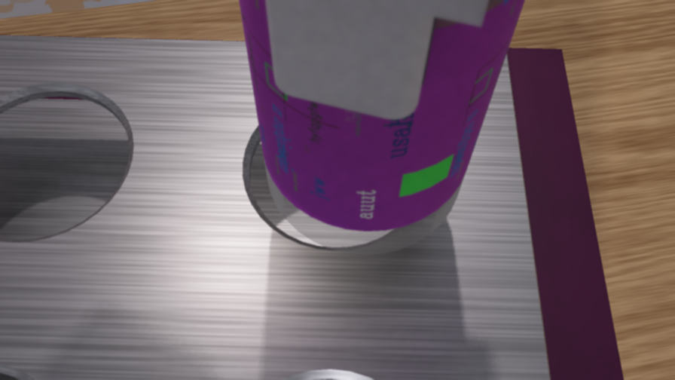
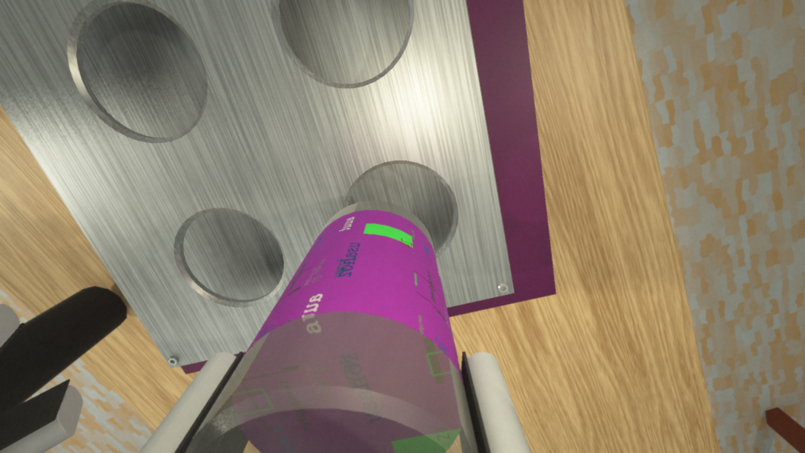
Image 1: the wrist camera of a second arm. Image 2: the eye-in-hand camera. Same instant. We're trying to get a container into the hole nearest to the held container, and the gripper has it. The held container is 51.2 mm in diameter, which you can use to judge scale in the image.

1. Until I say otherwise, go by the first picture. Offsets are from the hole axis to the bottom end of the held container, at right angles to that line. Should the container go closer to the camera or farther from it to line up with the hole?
Farther

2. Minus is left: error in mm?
7.6 mm

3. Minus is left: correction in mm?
-7.6 mm
